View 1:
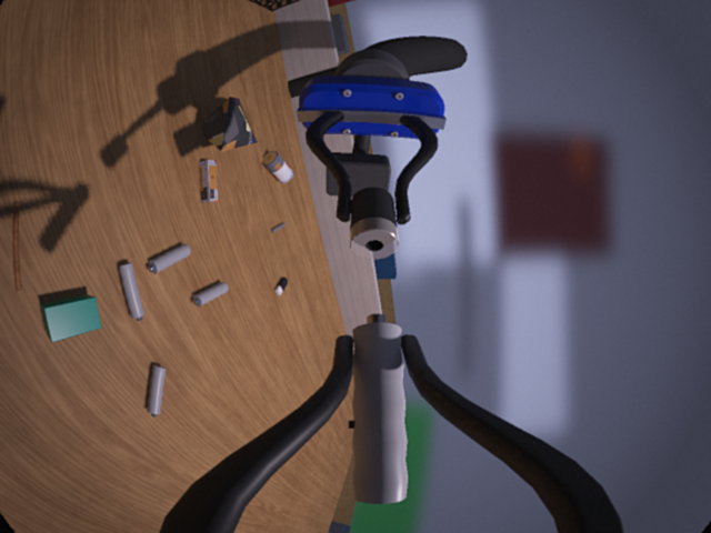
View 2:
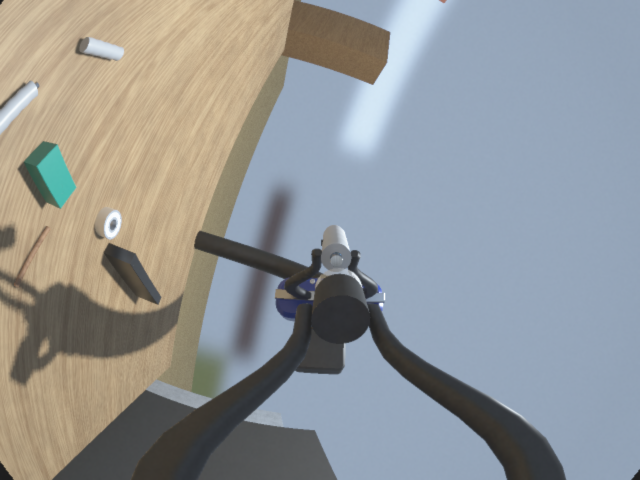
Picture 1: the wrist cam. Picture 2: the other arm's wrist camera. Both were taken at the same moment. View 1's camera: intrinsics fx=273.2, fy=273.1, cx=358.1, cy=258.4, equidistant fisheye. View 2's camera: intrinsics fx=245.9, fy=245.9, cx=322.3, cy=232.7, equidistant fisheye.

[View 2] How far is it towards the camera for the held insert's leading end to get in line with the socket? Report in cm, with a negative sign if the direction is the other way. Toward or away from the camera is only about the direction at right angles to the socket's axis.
-0.24
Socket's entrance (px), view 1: [374, 245]
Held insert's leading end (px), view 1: [376, 317]
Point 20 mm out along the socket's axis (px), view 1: [376, 291]
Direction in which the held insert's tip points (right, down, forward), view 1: [0.00, -0.82, 0.57]
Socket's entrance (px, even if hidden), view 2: [338, 289]
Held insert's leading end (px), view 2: [336, 261]
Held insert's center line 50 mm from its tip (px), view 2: [334, 237]
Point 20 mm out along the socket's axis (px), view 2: [336, 271]
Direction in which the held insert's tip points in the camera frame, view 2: [-0.02, 0.22, -0.97]
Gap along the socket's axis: 2.87 cm
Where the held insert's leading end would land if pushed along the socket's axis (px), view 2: [338, 284]
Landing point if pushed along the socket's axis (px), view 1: [373, 249]
